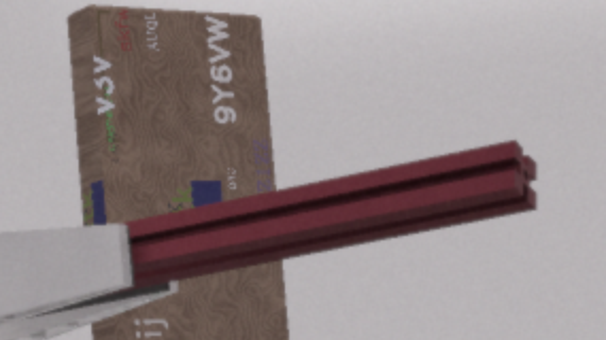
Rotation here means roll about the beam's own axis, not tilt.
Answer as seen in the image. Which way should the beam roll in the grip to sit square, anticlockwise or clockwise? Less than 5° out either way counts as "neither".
anticlockwise
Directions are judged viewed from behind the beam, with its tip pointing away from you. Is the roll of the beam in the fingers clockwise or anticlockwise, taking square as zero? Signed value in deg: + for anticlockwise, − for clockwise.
19
